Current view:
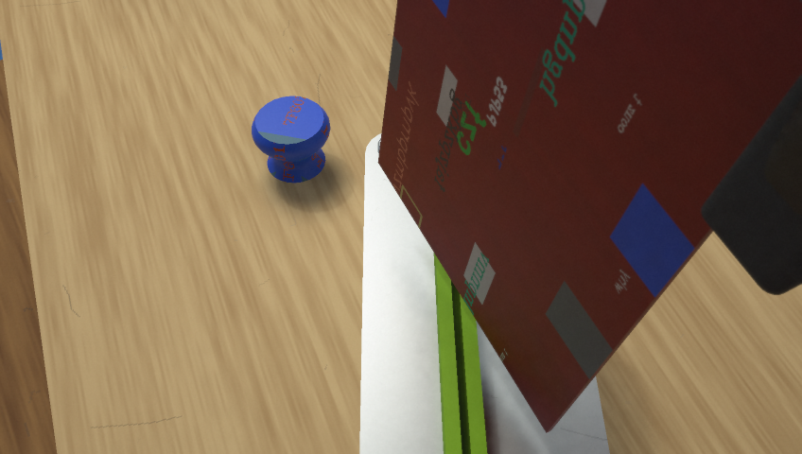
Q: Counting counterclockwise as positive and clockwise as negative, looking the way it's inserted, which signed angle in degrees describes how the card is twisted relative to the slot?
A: 28°
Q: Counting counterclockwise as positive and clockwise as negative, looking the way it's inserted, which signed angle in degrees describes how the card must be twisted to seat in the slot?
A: -28°
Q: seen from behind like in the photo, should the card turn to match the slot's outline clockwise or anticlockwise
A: clockwise
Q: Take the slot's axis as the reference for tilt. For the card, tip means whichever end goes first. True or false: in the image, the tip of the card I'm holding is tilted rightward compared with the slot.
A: False
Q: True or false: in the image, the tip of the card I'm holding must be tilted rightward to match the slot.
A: True
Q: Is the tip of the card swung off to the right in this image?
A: No.
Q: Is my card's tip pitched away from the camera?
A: Yes.
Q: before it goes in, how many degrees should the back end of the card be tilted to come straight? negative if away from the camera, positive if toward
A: -6°
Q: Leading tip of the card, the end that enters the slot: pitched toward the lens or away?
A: Away
